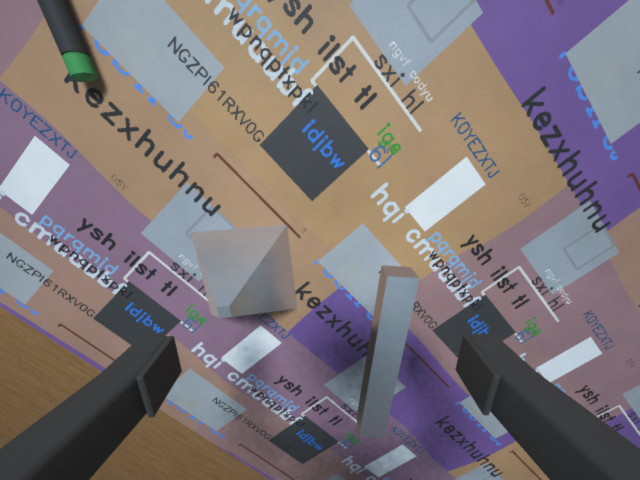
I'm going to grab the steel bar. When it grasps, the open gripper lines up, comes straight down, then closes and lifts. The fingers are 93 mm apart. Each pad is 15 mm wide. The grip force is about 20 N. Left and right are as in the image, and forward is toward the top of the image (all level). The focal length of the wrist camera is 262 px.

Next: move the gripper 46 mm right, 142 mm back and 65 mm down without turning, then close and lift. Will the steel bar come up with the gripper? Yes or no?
No

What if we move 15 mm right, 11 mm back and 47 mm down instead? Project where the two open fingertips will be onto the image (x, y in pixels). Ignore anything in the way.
[258, 301] and [438, 301]

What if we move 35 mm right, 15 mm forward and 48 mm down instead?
[294, 254] and [484, 254]

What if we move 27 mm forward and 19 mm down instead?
[191, 255] and [445, 255]

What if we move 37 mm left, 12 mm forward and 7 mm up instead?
[30, 338] and [351, 336]
